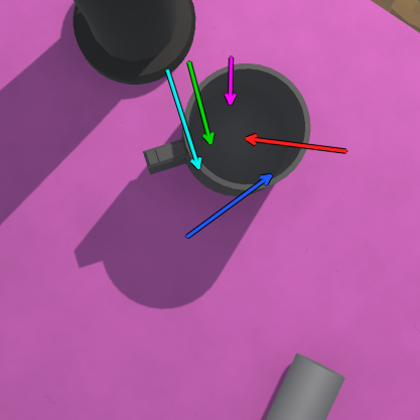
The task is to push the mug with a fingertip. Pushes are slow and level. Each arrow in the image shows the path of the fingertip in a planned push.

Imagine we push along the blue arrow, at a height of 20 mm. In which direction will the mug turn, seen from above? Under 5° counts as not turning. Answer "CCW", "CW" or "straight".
CCW
